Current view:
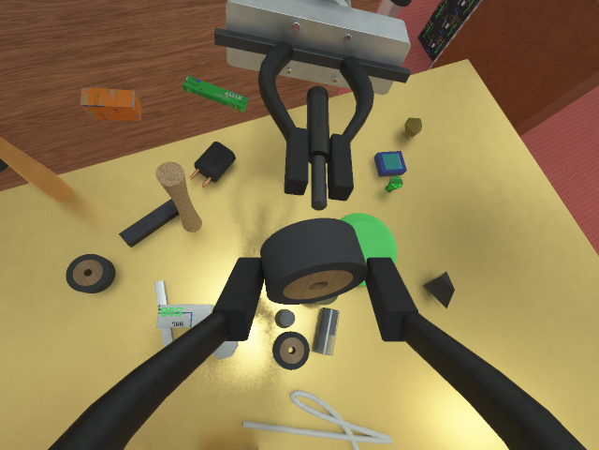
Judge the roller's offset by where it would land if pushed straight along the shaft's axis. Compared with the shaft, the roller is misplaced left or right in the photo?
Left
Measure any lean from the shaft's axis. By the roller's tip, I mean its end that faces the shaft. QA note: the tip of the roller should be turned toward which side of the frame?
Right
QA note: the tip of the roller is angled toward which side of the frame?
Left
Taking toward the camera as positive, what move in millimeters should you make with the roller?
-5 mm
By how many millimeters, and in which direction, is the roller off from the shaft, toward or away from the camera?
5 mm toward the camera
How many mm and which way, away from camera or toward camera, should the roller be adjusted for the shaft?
5 mm away from the camera.
